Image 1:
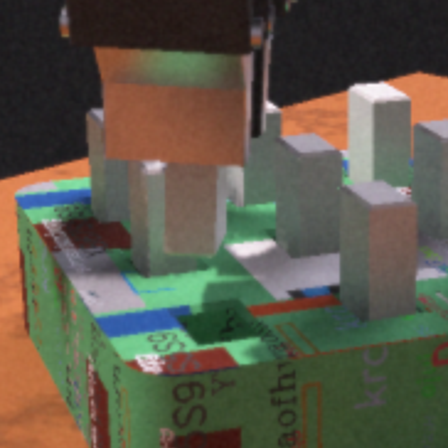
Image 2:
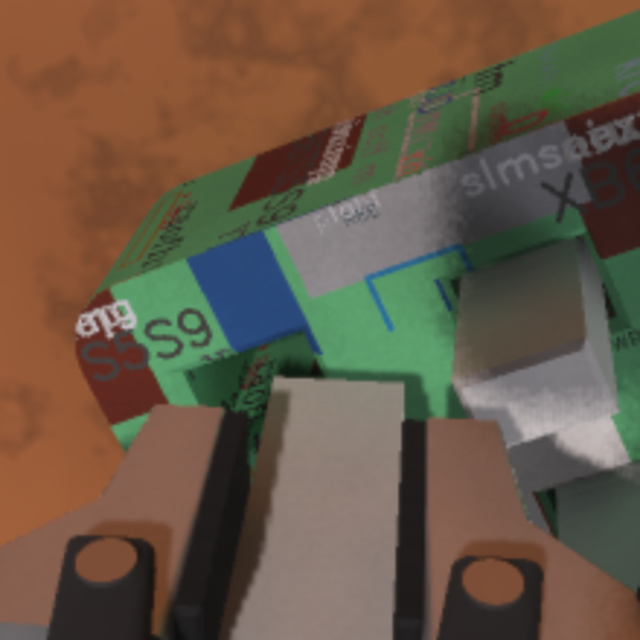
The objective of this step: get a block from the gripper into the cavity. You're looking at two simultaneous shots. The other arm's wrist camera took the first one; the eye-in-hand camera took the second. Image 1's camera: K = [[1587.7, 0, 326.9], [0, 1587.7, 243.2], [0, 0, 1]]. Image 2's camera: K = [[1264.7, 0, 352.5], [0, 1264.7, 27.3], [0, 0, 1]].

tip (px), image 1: [195, 246]
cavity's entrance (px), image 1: [217, 321]
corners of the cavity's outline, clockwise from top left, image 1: [174, 309], [233, 301], [262, 333], [200, 343]
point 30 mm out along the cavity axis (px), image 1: [212, 152]
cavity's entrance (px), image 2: [258, 394]
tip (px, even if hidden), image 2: [339, 410]
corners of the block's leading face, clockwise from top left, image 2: [281, 379], [397, 384], [396, 441], [282, 435]
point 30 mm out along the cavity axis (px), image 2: [197, 567]
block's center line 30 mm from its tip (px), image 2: [313, 620]
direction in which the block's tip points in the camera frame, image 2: [0.06, -0.32, 0.94]
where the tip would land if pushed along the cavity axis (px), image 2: [350, 363]
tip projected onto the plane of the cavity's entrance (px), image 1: [197, 298]

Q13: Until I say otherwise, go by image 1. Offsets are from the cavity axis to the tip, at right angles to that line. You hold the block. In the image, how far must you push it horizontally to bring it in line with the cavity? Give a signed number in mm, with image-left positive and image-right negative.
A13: -3 mm

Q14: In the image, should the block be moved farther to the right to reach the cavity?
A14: Yes

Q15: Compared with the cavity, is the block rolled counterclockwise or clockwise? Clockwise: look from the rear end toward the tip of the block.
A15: clockwise

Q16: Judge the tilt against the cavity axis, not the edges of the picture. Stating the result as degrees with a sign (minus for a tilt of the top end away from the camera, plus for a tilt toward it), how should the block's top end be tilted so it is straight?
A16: +3°

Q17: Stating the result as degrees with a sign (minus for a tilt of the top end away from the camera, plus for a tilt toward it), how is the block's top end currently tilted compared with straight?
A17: -3°

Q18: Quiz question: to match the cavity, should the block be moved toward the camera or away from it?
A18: Toward it

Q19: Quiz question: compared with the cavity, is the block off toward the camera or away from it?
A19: Away from it

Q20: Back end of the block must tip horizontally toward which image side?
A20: Left

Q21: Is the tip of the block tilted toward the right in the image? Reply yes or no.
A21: no
